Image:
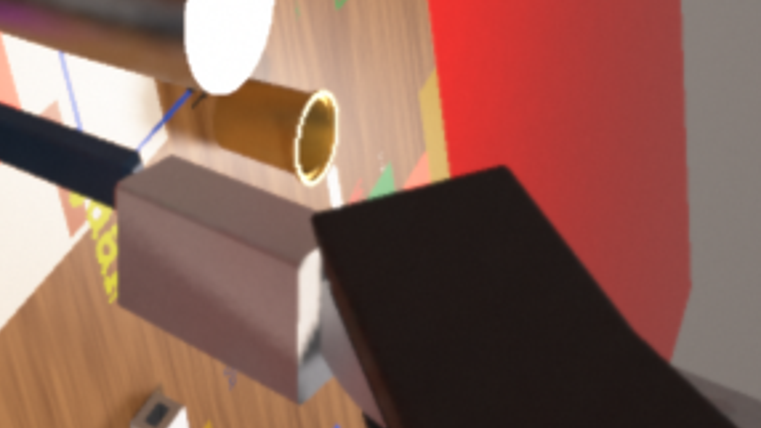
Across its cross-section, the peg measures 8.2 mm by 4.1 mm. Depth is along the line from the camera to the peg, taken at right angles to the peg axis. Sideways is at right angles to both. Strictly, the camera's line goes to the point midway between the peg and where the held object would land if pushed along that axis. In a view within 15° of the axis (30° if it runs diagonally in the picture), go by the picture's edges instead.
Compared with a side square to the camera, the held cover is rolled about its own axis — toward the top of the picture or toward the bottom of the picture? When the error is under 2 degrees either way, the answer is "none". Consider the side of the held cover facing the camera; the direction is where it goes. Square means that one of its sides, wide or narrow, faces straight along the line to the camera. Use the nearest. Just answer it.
down

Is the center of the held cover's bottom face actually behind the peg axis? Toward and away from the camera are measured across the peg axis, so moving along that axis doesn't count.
no

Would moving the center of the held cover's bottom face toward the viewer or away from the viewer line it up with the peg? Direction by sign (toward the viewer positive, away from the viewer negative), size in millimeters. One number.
-3

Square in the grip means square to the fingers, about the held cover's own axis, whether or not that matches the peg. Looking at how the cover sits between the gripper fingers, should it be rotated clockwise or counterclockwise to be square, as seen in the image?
Counterclockwise

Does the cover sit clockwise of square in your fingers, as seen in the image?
Yes

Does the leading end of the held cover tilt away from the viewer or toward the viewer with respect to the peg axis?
away

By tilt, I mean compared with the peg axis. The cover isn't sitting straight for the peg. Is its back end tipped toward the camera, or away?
Toward

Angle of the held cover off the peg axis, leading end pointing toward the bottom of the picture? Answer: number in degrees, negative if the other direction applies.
-2

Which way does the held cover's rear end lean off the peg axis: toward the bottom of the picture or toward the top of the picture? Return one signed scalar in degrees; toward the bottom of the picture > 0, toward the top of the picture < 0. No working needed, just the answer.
+2

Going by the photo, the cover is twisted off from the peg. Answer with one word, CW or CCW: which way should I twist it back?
CCW

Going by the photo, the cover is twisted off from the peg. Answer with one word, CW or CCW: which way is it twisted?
CW

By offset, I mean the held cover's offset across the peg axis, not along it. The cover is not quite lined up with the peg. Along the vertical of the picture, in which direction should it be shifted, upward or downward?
Upward

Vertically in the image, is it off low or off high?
Low

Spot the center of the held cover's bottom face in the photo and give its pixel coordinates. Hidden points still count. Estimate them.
(144, 227)

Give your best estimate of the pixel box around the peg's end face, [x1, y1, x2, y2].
[132, 159, 151, 213]

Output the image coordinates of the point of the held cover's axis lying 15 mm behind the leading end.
(254, 278)

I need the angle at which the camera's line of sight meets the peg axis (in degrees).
59 degrees

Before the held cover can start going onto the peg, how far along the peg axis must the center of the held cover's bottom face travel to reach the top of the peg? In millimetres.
4 mm

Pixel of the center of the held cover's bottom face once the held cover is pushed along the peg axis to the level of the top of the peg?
(120, 217)

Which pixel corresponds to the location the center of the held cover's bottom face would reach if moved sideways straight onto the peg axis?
(166, 195)
